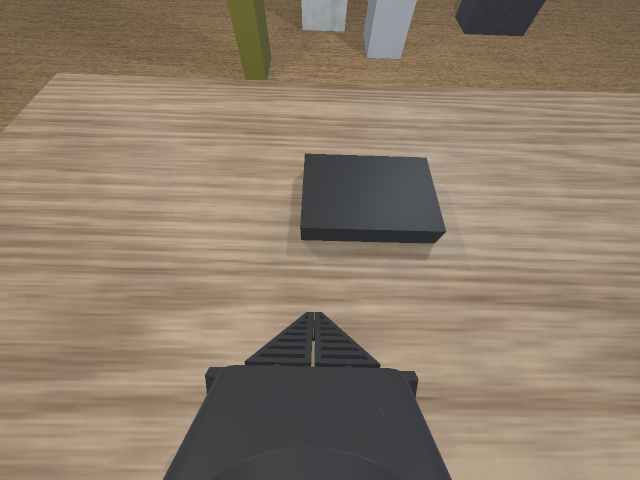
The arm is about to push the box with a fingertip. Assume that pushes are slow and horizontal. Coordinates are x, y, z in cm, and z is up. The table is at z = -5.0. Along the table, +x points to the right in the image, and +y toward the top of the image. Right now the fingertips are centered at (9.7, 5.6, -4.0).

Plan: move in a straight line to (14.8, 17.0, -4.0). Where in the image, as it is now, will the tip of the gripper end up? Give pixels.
(368, 194)

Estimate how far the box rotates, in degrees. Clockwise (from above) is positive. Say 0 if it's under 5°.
0

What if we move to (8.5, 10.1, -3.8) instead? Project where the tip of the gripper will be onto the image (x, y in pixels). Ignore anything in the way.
(299, 259)

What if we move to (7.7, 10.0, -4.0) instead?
(289, 261)

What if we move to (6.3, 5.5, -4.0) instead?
(267, 318)
